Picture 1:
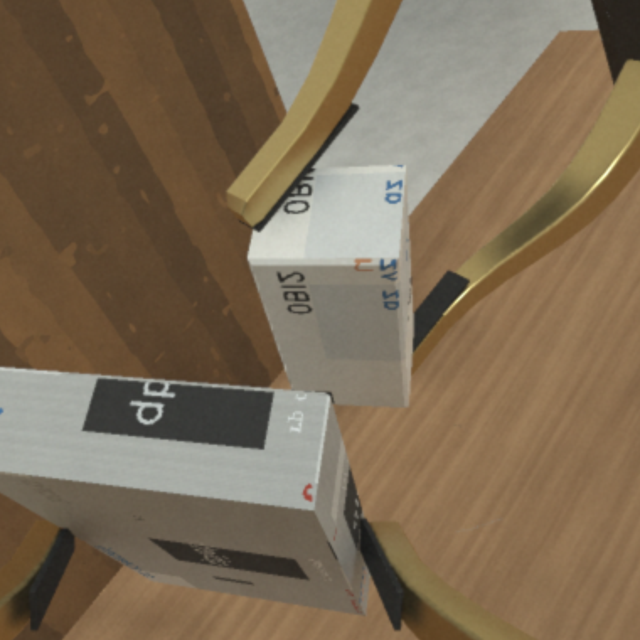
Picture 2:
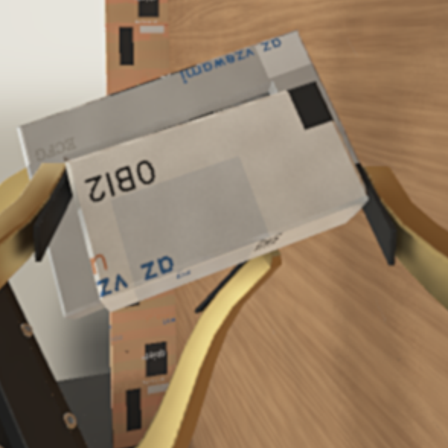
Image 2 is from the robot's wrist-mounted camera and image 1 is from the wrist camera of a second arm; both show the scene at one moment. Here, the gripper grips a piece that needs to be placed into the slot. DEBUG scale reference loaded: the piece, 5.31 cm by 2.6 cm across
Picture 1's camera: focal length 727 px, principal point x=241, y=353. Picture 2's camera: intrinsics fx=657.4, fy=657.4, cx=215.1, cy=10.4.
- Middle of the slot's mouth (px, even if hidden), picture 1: x=242, y=473
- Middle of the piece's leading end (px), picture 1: x=337, y=345
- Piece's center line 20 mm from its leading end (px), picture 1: x=347, y=265
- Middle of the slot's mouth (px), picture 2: x=191, y=175
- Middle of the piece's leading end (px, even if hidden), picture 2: x=211, y=207
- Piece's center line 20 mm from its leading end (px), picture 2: x=217, y=183
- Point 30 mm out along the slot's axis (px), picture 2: x=187, y=146
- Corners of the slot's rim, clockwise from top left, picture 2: x=71, y=159, x=268, y=88, x=313, y=191, x=103, y=274
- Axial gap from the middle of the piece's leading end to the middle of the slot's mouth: 28 mm
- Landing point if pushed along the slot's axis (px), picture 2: x=212, y=226
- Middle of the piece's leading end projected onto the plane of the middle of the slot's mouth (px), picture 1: x=318, y=482

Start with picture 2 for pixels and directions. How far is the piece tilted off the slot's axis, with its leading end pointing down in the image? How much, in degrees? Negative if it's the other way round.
+3

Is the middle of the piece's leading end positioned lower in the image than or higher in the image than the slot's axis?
Lower

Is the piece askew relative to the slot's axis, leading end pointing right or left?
Left

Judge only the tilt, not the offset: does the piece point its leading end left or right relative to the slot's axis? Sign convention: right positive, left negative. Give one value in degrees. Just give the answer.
-3

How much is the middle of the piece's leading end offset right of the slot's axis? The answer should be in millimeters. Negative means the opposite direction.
+6

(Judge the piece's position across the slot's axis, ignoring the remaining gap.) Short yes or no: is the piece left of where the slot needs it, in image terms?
No

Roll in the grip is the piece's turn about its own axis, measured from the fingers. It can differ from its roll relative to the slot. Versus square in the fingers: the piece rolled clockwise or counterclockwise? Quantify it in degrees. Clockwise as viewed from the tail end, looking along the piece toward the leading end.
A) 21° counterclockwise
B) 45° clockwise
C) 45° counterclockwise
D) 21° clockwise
A

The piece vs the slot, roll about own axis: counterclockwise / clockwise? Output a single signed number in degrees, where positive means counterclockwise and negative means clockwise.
-1

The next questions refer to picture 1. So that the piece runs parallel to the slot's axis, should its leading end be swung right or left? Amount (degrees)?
Left, 1°
